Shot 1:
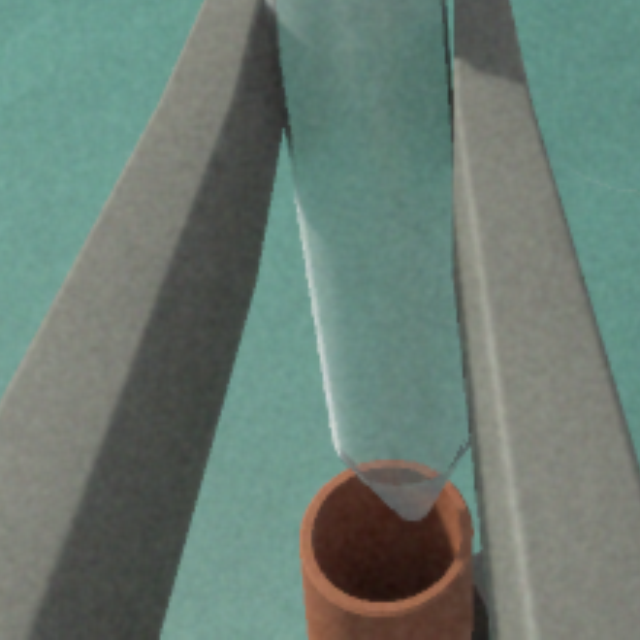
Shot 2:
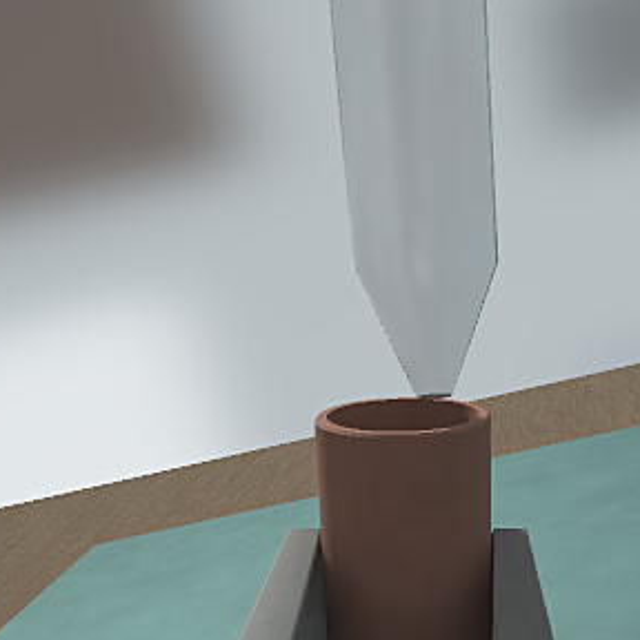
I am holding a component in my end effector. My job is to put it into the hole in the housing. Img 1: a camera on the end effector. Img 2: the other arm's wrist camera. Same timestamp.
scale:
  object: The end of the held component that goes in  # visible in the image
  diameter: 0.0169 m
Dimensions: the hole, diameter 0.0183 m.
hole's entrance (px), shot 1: (386, 531)
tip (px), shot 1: (413, 505)
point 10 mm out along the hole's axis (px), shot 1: (384, 478)
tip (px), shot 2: (434, 396)
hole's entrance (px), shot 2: (403, 414)
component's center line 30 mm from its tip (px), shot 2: (416, 127)
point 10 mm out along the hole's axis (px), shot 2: (400, 330)
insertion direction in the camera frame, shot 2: [0.01, 0.95, 0.32]
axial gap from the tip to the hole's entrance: 2.1 mm
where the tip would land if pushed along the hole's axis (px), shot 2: (434, 413)
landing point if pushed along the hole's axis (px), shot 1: (413, 516)
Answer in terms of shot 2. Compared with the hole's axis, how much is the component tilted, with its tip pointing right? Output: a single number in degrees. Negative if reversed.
3
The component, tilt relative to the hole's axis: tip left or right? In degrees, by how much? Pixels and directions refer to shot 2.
right, 3°
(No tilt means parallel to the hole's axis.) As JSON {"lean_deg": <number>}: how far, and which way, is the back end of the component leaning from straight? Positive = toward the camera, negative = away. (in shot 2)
{"lean_deg": -2}
